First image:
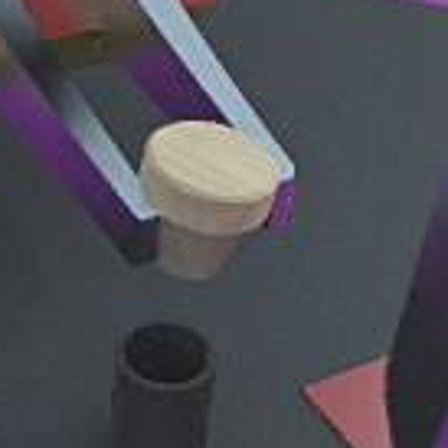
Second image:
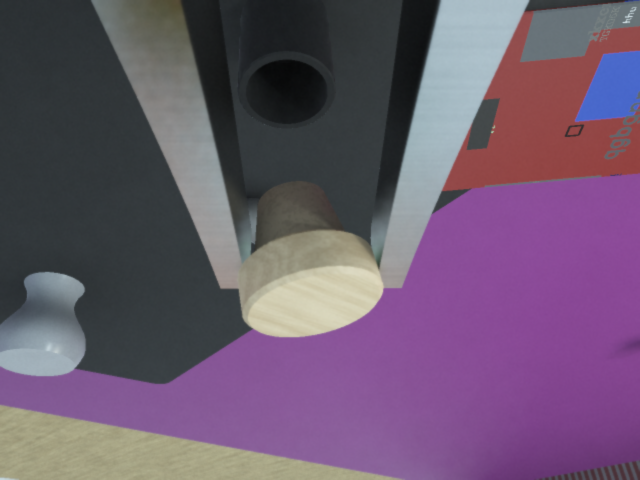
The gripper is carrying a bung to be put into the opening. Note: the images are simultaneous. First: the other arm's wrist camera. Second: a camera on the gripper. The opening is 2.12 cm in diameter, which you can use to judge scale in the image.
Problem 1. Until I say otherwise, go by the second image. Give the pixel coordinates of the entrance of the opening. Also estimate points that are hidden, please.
(287, 93)
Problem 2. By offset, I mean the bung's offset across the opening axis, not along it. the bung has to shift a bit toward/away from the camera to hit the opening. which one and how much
toward, 3.6 mm
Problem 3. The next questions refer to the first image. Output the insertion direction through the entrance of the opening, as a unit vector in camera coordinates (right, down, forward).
[-0.05, 0.69, 0.72]
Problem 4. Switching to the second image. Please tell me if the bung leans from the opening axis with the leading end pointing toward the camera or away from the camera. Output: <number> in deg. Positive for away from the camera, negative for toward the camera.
-1
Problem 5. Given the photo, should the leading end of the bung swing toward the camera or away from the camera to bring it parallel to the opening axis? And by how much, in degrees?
away, 1 degree
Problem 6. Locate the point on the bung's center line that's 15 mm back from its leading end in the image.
(303, 258)
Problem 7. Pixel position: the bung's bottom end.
(291, 203)
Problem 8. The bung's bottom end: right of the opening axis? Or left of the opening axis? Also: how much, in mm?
right, 0.3 mm
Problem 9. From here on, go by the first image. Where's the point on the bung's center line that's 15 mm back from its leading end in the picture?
(201, 203)
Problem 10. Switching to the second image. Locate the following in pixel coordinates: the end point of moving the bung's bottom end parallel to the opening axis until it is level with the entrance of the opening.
(288, 104)
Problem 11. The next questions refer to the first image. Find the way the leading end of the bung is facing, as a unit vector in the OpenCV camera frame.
[-0.19, 0.71, 0.68]
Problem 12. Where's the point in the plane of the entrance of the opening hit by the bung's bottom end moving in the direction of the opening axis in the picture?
(173, 362)
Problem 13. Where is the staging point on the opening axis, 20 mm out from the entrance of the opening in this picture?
(172, 291)
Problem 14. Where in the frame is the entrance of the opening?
(166, 353)
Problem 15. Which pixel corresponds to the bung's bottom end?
(185, 257)
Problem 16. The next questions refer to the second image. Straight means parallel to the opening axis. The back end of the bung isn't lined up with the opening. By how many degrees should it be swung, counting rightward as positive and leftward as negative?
-8°
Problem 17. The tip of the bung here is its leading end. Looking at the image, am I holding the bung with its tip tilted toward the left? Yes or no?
Yes
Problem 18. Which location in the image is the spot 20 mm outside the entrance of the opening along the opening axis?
(288, 150)
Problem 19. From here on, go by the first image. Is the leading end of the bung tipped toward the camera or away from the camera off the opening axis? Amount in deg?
toward, 3 degrees
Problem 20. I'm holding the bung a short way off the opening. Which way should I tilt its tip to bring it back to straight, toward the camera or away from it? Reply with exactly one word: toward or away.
away
